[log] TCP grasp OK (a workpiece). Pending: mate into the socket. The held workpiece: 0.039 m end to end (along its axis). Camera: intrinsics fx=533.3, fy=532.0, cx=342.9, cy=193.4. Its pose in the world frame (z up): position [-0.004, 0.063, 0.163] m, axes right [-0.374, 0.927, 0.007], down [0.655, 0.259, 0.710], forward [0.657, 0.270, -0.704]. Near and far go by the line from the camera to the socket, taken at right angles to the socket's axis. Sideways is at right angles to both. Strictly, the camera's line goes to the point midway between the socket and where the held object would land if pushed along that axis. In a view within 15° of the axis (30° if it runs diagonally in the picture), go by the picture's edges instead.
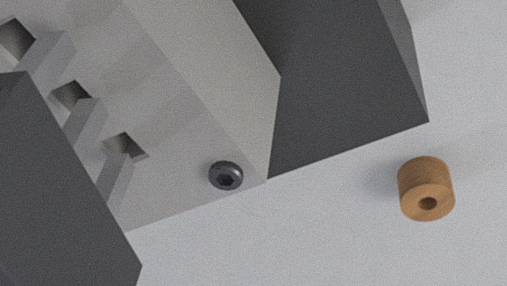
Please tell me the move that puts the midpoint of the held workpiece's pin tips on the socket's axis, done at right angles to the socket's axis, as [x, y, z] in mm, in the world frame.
[1.8, -3.9, 0.0]

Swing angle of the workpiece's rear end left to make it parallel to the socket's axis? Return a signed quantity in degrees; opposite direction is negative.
0

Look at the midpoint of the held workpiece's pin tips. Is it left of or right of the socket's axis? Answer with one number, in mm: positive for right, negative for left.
3.2

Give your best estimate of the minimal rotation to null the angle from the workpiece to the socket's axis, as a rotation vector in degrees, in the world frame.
[0, 0, 0]

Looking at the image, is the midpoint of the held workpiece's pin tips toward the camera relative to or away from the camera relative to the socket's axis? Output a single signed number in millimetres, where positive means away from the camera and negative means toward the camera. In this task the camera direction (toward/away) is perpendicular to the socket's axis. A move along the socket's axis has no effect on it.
-2.9

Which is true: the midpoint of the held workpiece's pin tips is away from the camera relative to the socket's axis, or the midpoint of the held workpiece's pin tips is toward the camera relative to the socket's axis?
Toward

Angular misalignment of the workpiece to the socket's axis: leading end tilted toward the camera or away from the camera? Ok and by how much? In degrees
0 deg

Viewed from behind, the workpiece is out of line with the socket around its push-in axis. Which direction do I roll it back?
Counterclockwise

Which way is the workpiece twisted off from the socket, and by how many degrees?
Clockwise, 19°

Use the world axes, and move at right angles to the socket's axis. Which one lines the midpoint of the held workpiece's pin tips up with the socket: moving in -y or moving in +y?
-y
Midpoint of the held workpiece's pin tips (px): (94, 107)
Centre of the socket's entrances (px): (73, 100)
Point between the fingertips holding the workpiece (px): (24, 216)
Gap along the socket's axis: 2.2 mm
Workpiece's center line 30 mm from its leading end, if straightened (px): (17, 249)
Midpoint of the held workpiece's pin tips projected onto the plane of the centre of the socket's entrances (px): (98, 99)
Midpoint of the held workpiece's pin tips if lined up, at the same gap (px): (68, 108)
